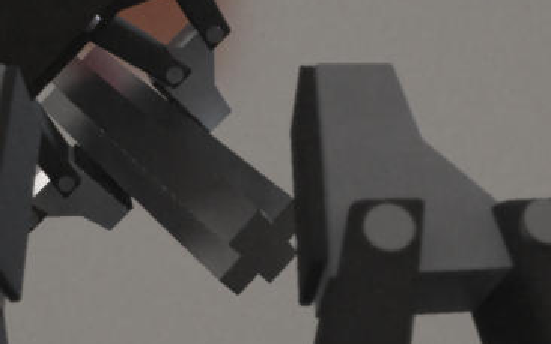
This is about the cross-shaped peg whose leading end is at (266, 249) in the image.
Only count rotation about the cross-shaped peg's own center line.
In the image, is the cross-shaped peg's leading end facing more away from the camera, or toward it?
toward
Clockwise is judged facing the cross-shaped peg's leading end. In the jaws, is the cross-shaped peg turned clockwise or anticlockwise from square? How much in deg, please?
clockwise, 7 degrees
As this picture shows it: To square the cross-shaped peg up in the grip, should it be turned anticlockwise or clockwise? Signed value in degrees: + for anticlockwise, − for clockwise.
7
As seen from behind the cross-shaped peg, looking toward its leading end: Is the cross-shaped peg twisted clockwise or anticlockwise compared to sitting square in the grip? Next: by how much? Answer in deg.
anticlockwise, 7 degrees
